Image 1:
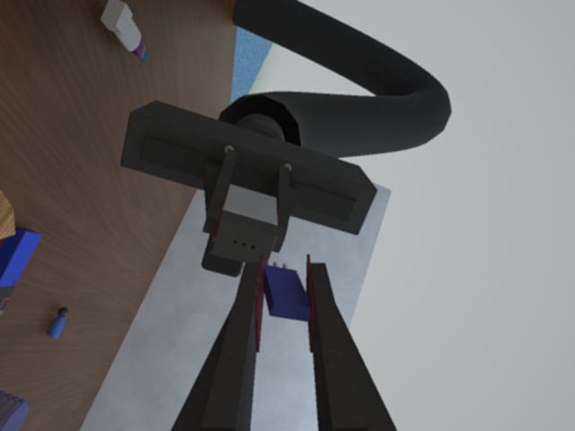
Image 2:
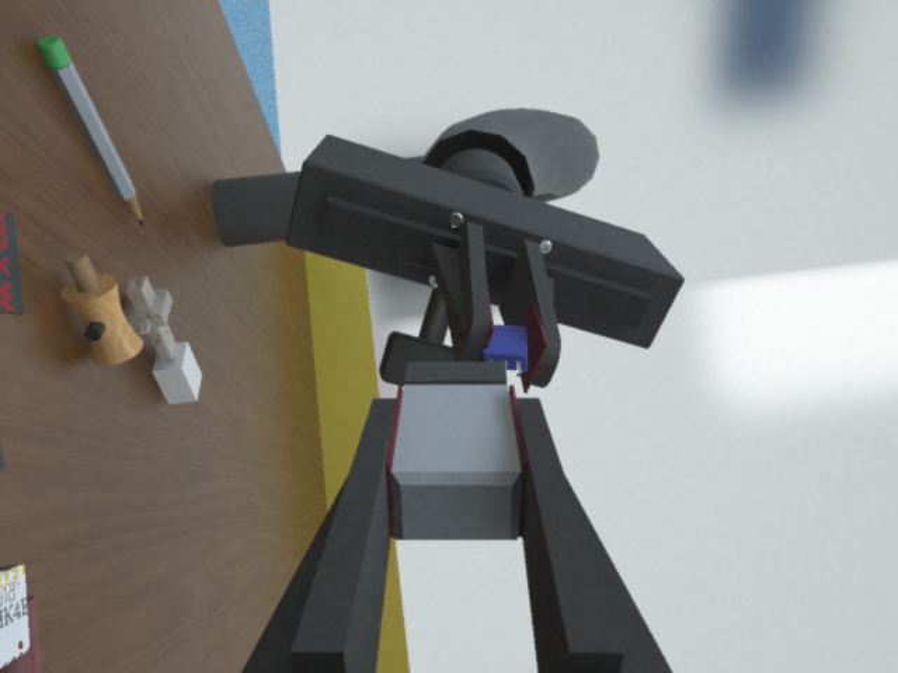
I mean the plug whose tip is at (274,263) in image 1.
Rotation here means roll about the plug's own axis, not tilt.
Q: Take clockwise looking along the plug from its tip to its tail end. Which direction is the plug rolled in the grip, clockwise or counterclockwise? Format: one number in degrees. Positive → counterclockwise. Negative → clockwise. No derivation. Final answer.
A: 15
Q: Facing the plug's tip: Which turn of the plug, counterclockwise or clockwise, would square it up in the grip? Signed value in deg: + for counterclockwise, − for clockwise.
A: -15
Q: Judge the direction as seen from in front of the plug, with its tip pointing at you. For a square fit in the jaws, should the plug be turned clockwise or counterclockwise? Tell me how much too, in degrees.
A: Clockwise, 15°
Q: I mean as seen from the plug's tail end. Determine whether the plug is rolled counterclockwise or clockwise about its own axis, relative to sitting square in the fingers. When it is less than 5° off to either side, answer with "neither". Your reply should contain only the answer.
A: Clockwise
